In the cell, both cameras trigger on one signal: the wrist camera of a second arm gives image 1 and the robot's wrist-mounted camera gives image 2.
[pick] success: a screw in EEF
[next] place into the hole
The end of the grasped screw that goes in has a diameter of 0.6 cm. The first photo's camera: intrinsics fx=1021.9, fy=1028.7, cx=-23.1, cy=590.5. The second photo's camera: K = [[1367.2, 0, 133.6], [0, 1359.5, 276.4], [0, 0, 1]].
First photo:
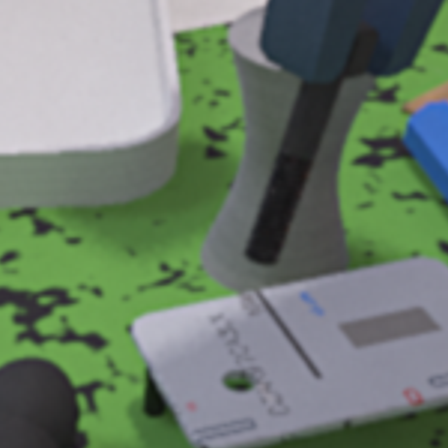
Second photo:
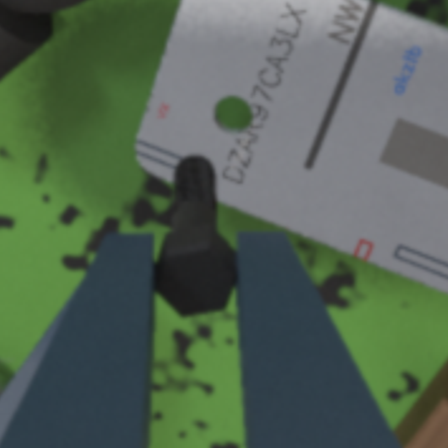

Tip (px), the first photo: (260, 258)
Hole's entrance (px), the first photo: (239, 380)
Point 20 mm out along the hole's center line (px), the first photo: (255, 286)
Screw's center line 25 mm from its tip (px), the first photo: (316, 98)
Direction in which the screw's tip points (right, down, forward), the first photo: [-0.14, 0.72, 0.68]
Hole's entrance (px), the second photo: (233, 115)
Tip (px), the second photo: (194, 172)
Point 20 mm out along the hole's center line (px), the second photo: (202, 159)
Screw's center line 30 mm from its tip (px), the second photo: (195, 263)
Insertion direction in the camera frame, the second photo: [0.28, -0.43, 0.86]
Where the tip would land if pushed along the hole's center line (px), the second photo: (233, 114)
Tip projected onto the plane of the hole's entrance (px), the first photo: (239, 380)

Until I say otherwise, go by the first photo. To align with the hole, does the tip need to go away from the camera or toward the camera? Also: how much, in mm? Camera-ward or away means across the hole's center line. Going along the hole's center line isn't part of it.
Toward, 0.1 mm

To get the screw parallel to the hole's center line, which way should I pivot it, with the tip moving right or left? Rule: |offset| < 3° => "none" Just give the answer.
Right

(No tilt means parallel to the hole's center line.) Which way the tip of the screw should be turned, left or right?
It should be turned to the right.

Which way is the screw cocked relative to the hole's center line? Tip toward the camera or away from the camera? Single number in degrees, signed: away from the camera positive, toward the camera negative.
-10.6

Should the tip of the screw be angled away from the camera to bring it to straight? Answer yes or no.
yes

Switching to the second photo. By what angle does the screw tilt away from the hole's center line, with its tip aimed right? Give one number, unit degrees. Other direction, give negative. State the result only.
-14.2

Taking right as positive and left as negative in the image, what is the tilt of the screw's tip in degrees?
-14.2°
